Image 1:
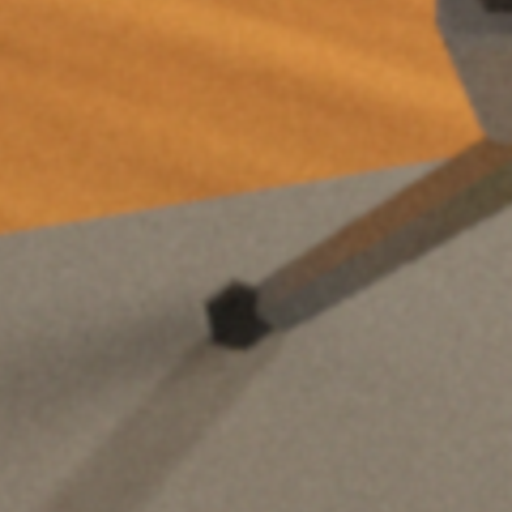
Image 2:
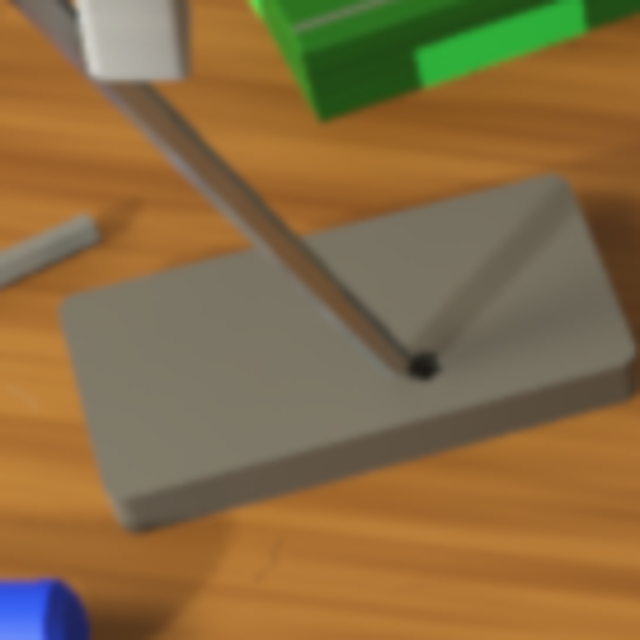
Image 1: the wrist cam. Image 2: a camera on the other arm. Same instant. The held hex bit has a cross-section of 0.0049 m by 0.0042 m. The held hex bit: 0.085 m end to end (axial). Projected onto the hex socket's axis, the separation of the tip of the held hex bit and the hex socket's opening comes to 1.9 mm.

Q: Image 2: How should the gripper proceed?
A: Tilt the held hex bit's tail end 22° right, pivoting on its tip. Twist it 12° counterclockwise, as seen from its tail end. Move the held hex bit 3.5 mm right. Then slide it straight in.
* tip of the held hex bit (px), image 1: (283, 301)
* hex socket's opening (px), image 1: (237, 316)
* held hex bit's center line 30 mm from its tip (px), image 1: (437, 208)
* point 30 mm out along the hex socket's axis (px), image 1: (204, 243)
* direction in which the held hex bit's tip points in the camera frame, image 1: [-0.51, 0.21, 0.84]
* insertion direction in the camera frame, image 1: [-0.16, 0.18, 0.97]
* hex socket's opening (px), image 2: (423, 365)
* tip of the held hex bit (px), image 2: (396, 363)
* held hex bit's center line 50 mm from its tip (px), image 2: (175, 138)
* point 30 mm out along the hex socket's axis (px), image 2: (384, 209)
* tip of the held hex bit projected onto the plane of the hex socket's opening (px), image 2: (399, 372)
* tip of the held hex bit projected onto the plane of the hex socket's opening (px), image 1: (285, 306)
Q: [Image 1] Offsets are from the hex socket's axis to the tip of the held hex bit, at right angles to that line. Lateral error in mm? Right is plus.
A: 3.4 mm
